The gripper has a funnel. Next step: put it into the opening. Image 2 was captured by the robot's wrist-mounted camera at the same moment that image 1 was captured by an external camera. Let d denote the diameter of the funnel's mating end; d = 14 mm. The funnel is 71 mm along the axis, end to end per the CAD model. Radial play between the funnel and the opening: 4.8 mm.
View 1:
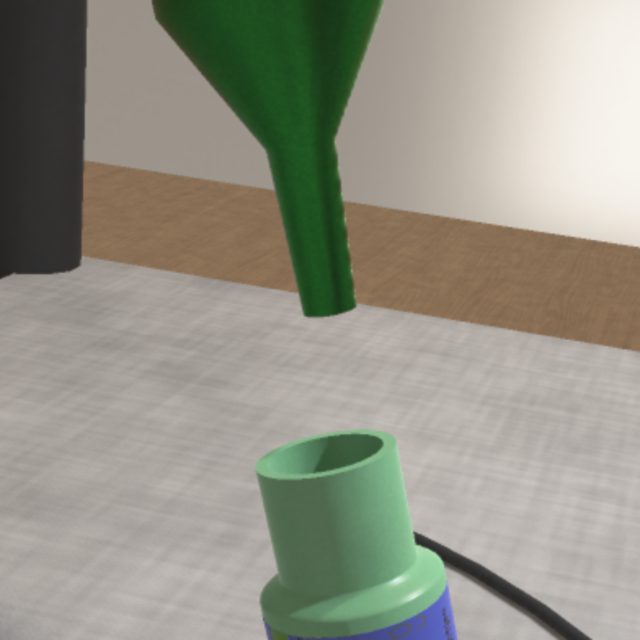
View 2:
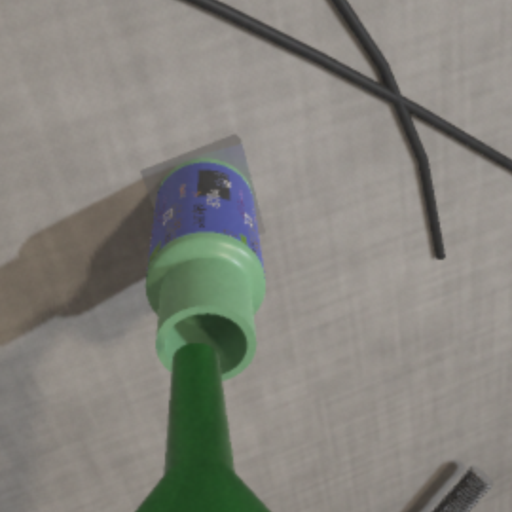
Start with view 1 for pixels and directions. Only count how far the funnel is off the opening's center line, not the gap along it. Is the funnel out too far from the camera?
Yes
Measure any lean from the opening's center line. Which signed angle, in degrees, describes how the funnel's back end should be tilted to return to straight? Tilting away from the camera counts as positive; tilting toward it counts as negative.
+2°
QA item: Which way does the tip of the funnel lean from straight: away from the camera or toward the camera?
The tip leans 2° away from the camera.
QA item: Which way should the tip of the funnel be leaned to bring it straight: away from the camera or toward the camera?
The tip should be leaned 2° toward the camera.
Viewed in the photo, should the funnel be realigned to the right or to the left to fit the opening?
Left
